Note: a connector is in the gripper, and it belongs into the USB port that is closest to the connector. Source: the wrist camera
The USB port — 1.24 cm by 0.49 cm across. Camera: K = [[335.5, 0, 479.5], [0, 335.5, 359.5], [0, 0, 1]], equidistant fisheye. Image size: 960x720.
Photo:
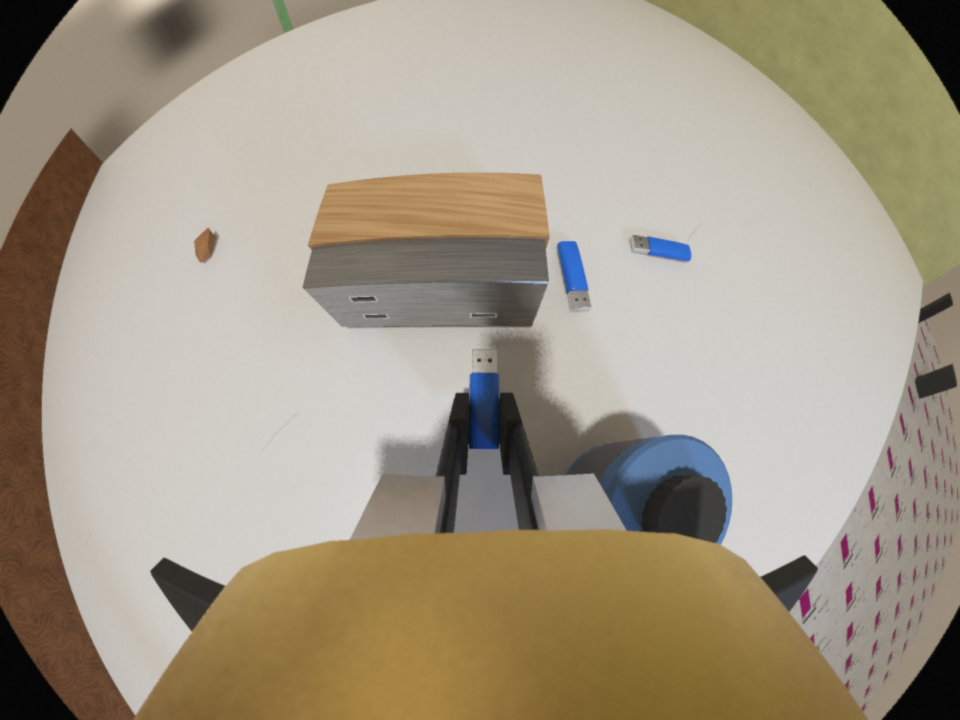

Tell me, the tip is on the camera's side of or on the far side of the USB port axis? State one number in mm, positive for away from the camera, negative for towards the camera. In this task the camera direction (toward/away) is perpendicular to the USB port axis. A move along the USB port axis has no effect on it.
-5
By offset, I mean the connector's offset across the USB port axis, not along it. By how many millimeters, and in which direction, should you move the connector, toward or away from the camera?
5 mm away from the camera
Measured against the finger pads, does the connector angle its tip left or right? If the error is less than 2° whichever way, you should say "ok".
ok
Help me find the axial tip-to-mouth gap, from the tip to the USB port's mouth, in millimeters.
20 mm
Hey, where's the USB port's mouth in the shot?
[483, 315]
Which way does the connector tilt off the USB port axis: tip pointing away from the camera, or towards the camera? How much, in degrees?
0°
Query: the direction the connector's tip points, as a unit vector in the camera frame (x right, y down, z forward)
[0.01, -0.96, 0.27]
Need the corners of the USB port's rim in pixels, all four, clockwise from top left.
[471, 313], [495, 313], [495, 317], [471, 317]
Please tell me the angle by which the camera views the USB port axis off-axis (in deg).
67°
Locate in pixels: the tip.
[484, 350]
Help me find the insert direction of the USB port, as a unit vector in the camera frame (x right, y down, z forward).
[0.01, -0.96, 0.27]
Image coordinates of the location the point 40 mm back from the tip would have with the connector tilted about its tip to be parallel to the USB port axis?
[484, 433]
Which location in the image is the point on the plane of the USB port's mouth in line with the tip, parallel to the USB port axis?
[484, 311]
